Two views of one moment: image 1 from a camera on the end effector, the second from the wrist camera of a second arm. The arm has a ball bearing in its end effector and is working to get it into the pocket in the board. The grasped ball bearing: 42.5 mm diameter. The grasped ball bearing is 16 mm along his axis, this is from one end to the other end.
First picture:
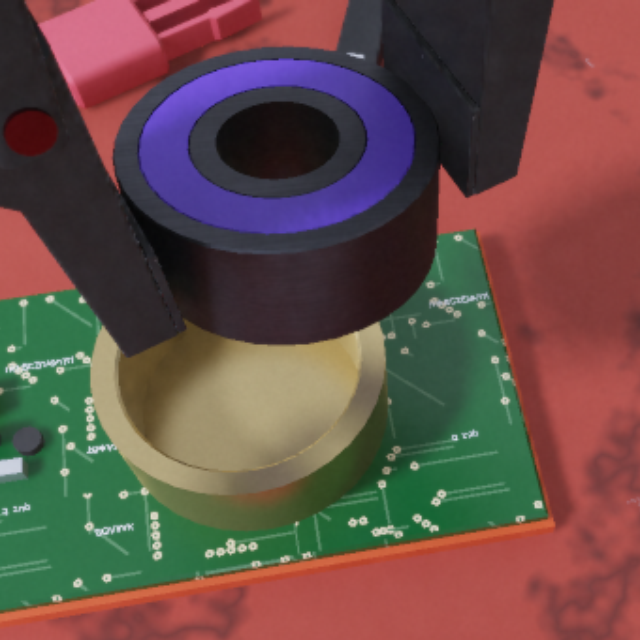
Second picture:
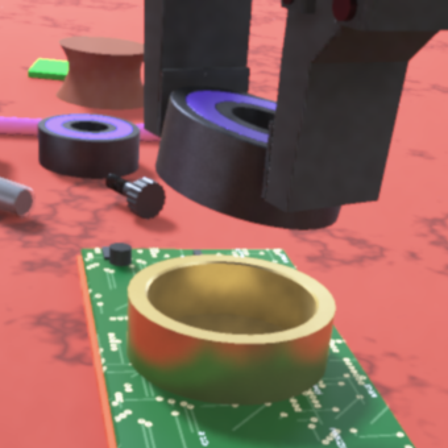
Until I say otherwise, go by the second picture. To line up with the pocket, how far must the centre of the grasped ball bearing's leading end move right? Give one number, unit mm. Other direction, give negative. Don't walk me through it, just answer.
-1.3
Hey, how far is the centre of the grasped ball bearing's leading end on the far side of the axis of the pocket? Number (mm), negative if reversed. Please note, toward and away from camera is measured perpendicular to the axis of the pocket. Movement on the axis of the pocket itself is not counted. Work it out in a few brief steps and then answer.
The second picture: lower end at [248, 188], pocket at [232, 295]
The first picture: lower end at [291, 236], pocket at [238, 360]
Let g be the gap along the axis, d the offset away from the second picture's camera, and s the offset to the right in the second picture
s ≈ 1.3 mm
In the second picture it looks 23.8 mm out along the axis: 0.91 g + 0.41 d = 23.8
In the first picture it looks 13.1 mm across the axis (right is positive): -0.91 d + 0.41 s = 13.1
Solving: g = 32.4 mm, d = -13.8 mm
=> -13.8
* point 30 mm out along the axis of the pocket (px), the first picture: [199, 249]
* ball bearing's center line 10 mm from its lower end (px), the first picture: [283, 177]
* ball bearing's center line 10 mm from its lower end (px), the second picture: [260, 146]
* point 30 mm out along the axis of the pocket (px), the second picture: [243, 180]
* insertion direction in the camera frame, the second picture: [-0.10, 0.86, 0.50]
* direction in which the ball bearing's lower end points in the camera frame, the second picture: [-0.27, 0.83, 0.49]
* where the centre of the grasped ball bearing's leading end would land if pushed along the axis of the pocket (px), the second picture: [235, 319]
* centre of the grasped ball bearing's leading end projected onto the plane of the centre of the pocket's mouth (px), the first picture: [315, 358]
